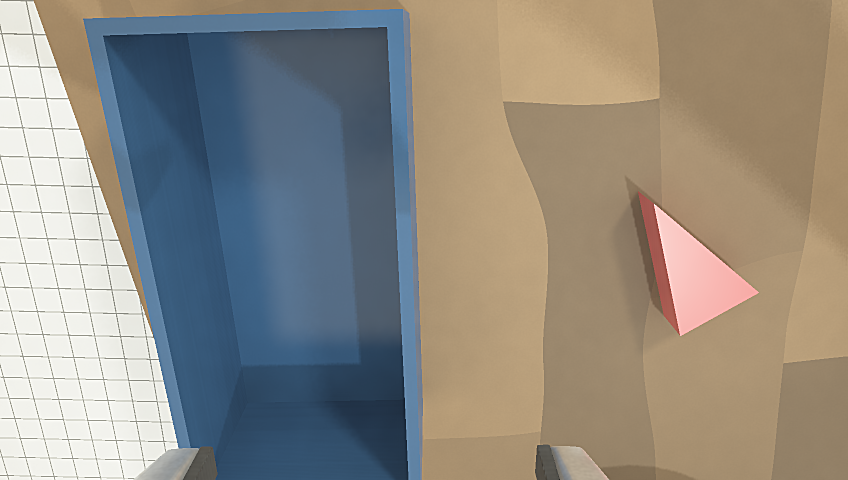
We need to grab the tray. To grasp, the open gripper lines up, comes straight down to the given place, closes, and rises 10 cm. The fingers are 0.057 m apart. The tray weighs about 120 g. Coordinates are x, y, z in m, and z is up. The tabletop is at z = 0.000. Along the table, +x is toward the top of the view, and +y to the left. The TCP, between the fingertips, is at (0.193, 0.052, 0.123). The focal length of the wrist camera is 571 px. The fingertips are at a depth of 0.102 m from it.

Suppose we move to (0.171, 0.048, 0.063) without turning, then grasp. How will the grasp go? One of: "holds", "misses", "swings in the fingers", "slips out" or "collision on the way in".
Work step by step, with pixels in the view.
Open fingertips: (310, 370) and (506, 369)
Their height above the table: 0.063 m
Way in: clear.
Between the pads: nothing. They close 0.007 m short of it.
Answer: misses

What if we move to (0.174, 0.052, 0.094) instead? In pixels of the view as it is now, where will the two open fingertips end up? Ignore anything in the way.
(268, 433) and (508, 432)

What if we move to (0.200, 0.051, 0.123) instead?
(217, 425) and (545, 423)

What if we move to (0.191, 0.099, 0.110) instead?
(6, 418) and (287, 416)
